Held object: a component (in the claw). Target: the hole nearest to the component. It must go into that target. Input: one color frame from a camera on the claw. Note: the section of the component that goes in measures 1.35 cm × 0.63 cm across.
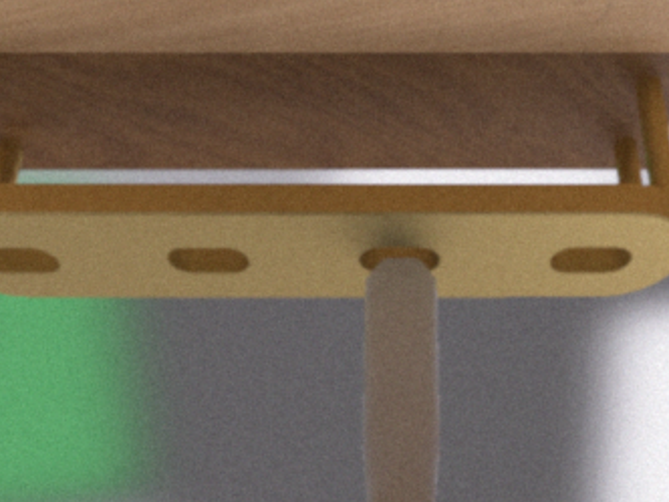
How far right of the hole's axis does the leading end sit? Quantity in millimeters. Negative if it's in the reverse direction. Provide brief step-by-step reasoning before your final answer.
Leading end at (400, 263), hole at (399, 260)
Gap along the axis ≈ 0.6 mm
Pushed straight in, it lands at (400, 261)
Its miss has a component of 1.3 px right
Scale that way ≈ 5.2 px/mm
Offset = 1.3 / 5.2 = 0.2 mm
So: 0.2
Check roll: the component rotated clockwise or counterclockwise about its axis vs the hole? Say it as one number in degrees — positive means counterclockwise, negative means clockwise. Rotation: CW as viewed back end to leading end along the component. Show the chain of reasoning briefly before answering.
Across its leading end, its midline runs from (379, 263) to (422, 263)
Matched to the hole, that would run from (379, 263) to (422, 263)
So it's rolled about 0°
So: 0
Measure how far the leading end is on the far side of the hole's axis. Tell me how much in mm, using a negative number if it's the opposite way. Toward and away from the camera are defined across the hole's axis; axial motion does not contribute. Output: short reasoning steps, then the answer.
Leading end at (400, 263), hole at (399, 260)
Gap along the axis ≈ 0.6 mm
Pushed straight in, it lands at (400, 261)
Its miss has a component of 0.7 px away from the camera
Scale that way ≈ 3.04 px/mm
Offset = 0.7 / 3.04 = 0.2 mm
So: 0.2
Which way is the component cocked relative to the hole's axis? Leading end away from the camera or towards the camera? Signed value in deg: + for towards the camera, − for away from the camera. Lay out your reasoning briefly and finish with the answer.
Leading end at (400, 263)
30 mm back along its center line: (400, 407)
If it were straight, that would be at (401, 407)
The difference has a component of 0.1 px away from the camera
At about 2.26 px/mm, that's 0.1 / 2.26 = 0.0 mm
Its back end leans asin(0.0 / 30) = 0° that way
So: 0
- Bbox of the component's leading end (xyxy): [379, 258, 422, 269]
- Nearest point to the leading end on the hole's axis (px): (399, 263)
